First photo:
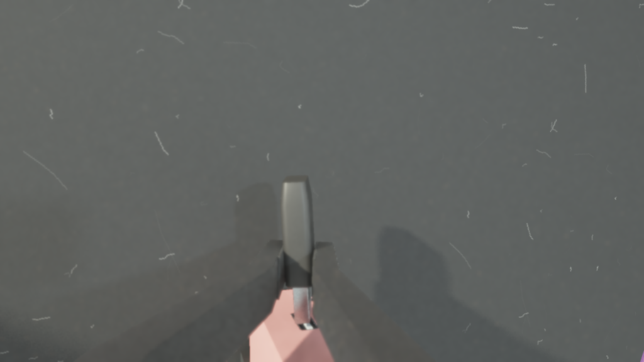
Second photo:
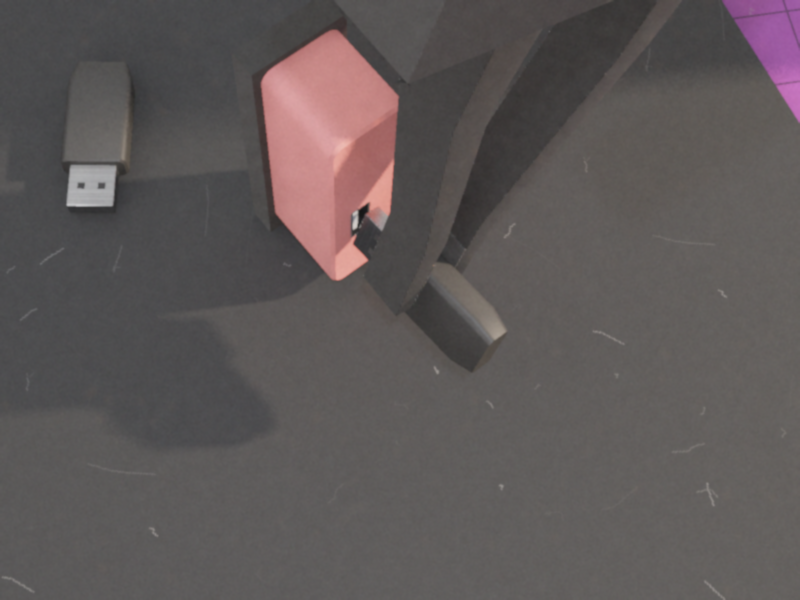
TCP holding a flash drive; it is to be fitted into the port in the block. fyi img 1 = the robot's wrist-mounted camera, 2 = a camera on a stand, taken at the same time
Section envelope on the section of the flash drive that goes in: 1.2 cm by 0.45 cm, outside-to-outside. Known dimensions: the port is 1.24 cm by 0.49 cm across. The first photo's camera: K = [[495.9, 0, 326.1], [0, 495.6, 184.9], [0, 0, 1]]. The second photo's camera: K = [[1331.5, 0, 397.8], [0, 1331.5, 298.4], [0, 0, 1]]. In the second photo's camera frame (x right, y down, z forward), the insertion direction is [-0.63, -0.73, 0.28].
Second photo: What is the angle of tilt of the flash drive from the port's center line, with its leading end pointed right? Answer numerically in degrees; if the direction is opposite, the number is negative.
-3
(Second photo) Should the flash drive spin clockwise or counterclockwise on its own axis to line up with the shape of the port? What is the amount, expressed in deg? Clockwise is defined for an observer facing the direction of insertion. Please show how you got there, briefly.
Across its leading end, its midline runs from (358, 228) to (371, 220)
Matched to the port, that would run from (357, 230) to (372, 219)
So it's rolled about 20° clockwise
So: Counterclockwise, 20°
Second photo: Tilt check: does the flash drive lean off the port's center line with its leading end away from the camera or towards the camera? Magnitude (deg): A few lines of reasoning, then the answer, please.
If it were straight, the flash drive would be seen about 70° from end-on
It's seen about 72° from end-on
Its tail end leans 72 - 70 = 2° away from the camera, so its leading end points towards the camera
So: Towards, 2°
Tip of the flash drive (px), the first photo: (303, 315)
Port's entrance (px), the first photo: (304, 320)
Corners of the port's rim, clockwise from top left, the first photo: (291, 313), (306, 312), (317, 328), (301, 330)
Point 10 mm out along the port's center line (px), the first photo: (304, 289)
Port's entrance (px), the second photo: (360, 219)
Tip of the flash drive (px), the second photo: (365, 224)
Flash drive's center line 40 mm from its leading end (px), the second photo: (481, 344)
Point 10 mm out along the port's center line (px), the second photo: (386, 250)
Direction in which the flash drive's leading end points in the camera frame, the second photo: [-0.67, -0.69, 0.25]
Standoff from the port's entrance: 1.7 mm
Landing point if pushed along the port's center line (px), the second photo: (360, 219)
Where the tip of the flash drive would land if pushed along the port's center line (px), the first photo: (303, 320)
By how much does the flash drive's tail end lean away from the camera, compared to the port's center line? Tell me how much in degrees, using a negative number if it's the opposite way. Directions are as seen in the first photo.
0
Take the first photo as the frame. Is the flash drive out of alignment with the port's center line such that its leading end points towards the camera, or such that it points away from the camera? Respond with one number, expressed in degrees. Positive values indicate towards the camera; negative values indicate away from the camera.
0
